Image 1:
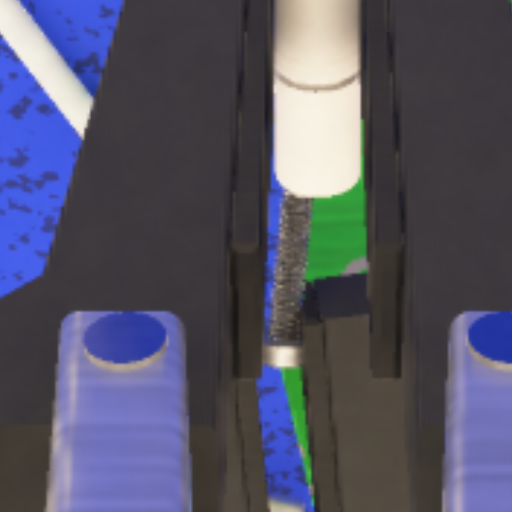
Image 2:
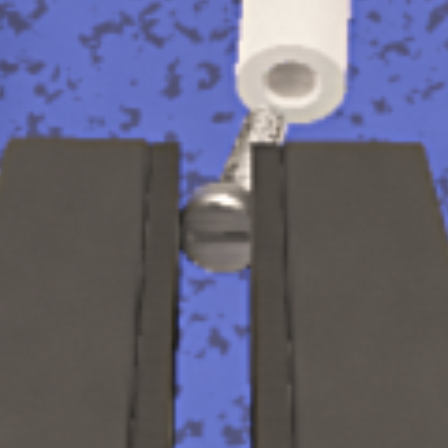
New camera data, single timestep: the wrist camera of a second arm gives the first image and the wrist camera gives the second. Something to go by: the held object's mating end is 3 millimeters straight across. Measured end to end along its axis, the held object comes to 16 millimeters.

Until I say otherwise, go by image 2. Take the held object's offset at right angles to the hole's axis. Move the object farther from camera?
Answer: No

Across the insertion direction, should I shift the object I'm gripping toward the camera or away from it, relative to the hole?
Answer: I should shift it toward the camera.

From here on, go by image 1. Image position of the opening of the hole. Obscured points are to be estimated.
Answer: (318, 171)

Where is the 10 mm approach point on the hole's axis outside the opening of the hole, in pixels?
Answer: (318, 261)

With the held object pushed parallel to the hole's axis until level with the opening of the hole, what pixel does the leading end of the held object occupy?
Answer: (298, 164)

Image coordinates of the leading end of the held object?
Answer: (298, 189)

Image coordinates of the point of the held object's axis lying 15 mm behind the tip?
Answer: (281, 346)

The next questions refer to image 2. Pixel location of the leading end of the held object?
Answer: (265, 124)

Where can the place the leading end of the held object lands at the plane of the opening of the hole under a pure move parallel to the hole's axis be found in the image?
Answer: (267, 97)

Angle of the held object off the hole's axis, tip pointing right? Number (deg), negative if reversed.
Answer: 8

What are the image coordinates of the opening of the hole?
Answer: (290, 84)

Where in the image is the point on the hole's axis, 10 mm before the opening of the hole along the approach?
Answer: (284, 189)

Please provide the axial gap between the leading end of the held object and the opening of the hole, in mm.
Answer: 3 mm

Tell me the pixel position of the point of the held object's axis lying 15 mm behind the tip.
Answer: (222, 229)

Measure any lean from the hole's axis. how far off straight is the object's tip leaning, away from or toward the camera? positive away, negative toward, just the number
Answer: +17°

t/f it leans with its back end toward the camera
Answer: true

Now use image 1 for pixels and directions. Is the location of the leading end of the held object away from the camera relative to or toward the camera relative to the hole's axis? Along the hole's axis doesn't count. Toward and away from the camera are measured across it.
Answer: Away

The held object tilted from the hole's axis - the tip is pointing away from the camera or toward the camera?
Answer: Away
